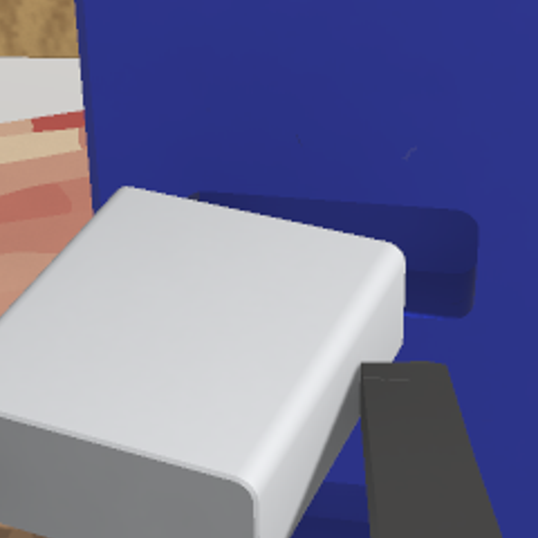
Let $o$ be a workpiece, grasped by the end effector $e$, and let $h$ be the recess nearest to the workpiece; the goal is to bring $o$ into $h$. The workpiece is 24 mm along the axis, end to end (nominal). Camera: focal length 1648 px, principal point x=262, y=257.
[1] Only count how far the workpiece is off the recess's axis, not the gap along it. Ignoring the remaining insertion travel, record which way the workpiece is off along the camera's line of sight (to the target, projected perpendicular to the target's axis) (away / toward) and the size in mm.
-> Toward, 5 mm
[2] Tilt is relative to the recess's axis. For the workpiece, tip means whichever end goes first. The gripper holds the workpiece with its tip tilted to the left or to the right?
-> The tip is tilted to the right.
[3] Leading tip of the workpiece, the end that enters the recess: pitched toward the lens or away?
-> Toward the lens
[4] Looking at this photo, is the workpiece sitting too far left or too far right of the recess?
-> It's sitting too far left.
